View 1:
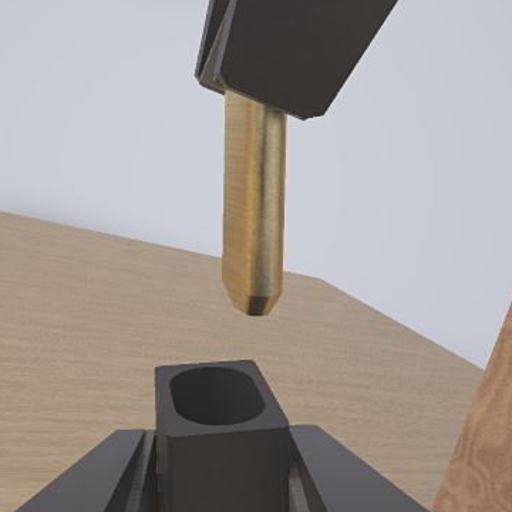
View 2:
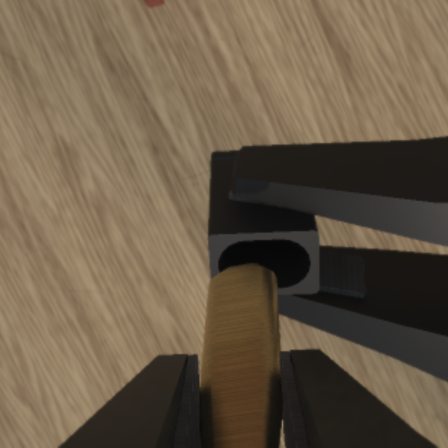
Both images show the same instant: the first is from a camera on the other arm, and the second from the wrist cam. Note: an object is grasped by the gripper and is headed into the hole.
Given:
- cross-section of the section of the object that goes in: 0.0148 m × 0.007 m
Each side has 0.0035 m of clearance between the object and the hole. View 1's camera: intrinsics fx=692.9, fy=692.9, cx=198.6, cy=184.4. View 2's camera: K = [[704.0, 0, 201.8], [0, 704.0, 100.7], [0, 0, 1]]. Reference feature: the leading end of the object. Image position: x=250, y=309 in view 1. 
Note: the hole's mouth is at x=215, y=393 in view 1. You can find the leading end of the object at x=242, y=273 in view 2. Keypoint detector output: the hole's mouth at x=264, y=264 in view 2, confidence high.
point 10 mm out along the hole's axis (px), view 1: x=214, y=333
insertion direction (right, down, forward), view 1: [0.02, 0.99, 0.13]
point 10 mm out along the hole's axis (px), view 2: x=266, y=292
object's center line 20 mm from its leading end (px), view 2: x=241, y=335
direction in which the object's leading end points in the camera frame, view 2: [0.06, -0.37, 0.93]
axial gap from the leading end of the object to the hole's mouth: 11.9 mm
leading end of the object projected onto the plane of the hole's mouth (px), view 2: x=241, y=241
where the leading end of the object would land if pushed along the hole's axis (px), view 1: x=251, y=377
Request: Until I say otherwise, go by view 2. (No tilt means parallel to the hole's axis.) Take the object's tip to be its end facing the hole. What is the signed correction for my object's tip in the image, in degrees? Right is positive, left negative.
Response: -2°
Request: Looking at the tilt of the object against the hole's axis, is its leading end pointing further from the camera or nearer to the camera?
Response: further
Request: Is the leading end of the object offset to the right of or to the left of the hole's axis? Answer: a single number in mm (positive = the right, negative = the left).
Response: -5.0
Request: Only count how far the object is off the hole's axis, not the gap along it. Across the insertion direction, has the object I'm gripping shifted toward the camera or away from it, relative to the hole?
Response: It has shifted toward the camera.
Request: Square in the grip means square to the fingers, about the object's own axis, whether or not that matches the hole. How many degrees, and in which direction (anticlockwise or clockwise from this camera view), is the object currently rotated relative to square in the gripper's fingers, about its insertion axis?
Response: 11°, anticlockwise
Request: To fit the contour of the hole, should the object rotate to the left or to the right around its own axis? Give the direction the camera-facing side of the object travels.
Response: right
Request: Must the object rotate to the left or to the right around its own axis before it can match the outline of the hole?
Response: right
